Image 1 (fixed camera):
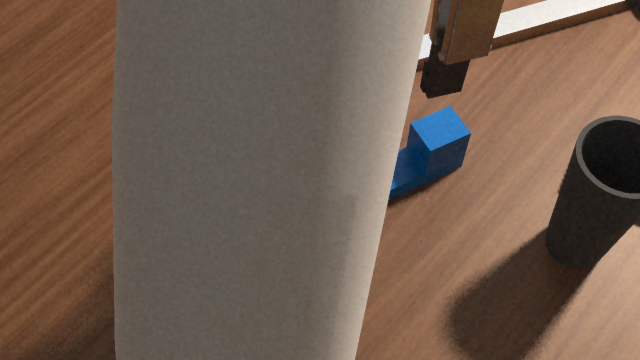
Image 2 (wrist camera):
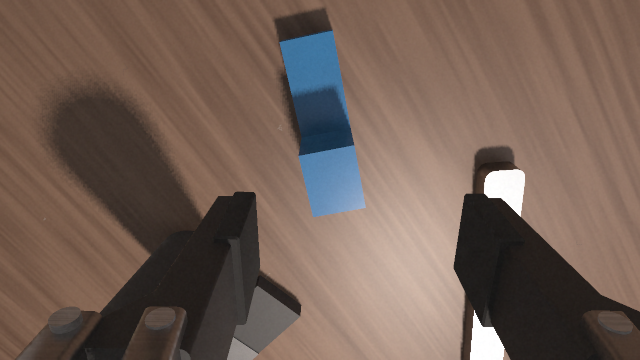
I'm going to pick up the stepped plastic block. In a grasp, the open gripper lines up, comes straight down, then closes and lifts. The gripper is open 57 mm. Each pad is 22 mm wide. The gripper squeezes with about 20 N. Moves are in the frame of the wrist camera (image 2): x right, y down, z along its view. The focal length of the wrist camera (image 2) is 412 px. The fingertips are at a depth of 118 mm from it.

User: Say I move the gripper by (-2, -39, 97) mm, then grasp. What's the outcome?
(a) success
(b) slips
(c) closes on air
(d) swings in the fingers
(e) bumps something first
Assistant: a
